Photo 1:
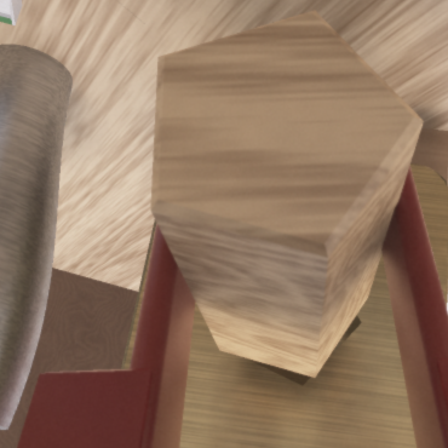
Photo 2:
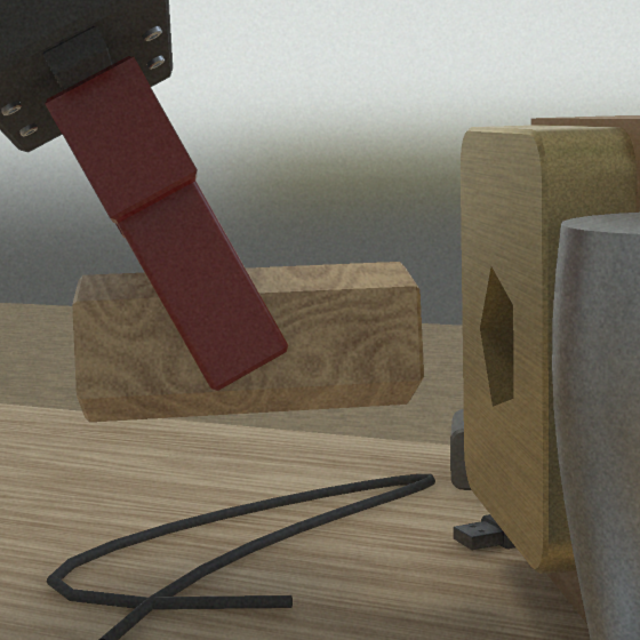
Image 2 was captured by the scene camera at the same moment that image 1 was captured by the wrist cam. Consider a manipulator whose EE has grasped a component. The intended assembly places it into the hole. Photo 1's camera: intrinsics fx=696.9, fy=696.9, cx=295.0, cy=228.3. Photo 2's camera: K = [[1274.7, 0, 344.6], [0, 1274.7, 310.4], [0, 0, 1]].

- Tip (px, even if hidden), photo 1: [286, 301]
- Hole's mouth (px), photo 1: [289, 313]
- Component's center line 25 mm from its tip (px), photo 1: [284, 269]
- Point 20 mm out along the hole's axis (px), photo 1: [288, 292]
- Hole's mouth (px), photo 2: [497, 340]
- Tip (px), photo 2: [411, 332]
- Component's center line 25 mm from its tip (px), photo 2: [317, 337]
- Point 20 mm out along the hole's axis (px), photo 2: [423, 344]
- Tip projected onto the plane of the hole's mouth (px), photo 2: [497, 328]
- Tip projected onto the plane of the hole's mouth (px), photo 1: [287, 324]
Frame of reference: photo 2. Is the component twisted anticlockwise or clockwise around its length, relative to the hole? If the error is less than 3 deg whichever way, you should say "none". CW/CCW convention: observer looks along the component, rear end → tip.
Anticlockwise
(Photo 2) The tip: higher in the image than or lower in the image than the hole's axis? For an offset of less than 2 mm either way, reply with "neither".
Higher
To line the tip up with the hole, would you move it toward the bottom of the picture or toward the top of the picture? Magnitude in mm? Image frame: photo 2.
3 mm down
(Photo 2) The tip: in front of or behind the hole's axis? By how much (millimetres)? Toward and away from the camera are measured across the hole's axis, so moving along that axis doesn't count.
1 mm in front
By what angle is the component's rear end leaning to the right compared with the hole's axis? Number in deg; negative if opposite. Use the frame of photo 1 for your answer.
0
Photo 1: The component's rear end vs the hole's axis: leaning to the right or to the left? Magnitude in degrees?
0 deg
